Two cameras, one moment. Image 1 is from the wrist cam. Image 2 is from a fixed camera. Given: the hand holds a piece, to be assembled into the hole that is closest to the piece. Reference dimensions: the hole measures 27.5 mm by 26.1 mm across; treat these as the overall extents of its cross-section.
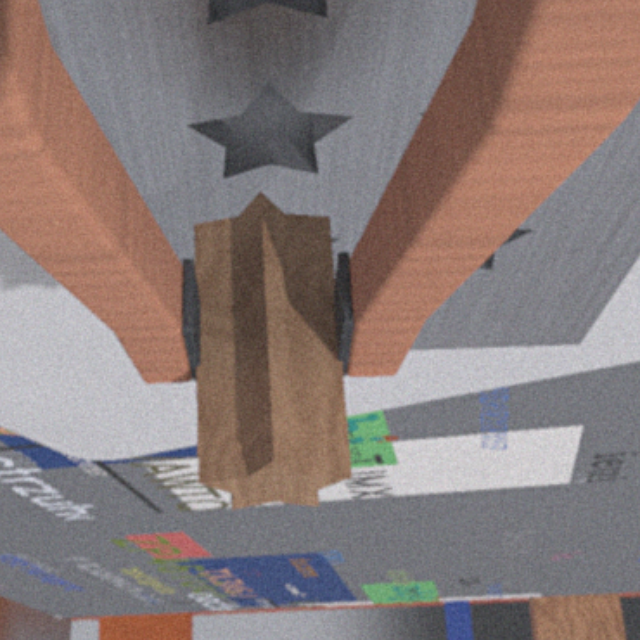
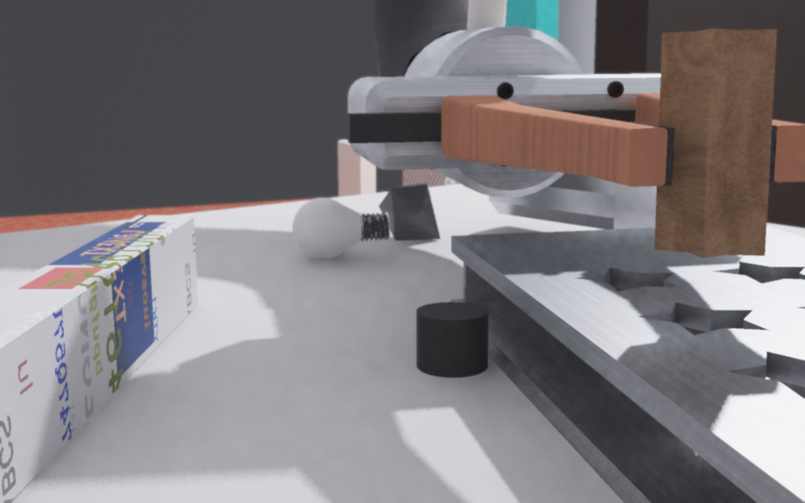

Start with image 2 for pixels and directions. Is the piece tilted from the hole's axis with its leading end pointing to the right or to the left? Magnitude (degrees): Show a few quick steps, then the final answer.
Leading end at (711, 250)
30 mm back along its center line: (717, 104)
If it were straight, that would be at (719, 105)
The difference has a component of 1.6 px to the left
At about 5.16 px/mm, that's 1.6 / 5.16 = 0.3 mm
Its rear end leans asin(0.3 / 30) = 1° that way, so its leading end points to the right
=> 1 degree right

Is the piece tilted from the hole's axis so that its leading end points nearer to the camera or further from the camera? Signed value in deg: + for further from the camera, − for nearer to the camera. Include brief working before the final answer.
If it were straight, the piece would be seen about 79° from end-on
It's seen about 82° from end-on
Its rear end leans 82 - 79 = 3° further from the camera, so its leading end points nearer to the camera
=> -3

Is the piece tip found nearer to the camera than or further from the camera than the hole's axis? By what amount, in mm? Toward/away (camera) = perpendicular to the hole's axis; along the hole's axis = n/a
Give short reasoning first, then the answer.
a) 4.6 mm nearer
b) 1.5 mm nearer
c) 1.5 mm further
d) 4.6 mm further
Image 2: leading end at (711, 250), hole at (705, 318)
Image 1: leading end at (262, 232), hole at (269, 137)
Let g be the gap along the axis, d the offset away from image 2's camera, and s the offset to the right in image 2
s ≈ 0.4 mm
In image 2 it looks 14.1 mm out along the axis: 0.97 g + 0.25 d = 14.1
In image 1 it looks 15.2 mm out along the axis: 0.81 g - 0.51 d + 0.28 s = 15.2
Solving: g = 15.7 mm, d = -4.6 mm
=> a
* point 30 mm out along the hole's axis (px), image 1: (275, 297)
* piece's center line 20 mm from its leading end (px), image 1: (267, 340)
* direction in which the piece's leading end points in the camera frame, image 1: [-0.01, -0.90, 0.43]
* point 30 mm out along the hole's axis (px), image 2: (713, 179)
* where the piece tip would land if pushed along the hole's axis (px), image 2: (707, 323)
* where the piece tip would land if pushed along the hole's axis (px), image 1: (259, 152)
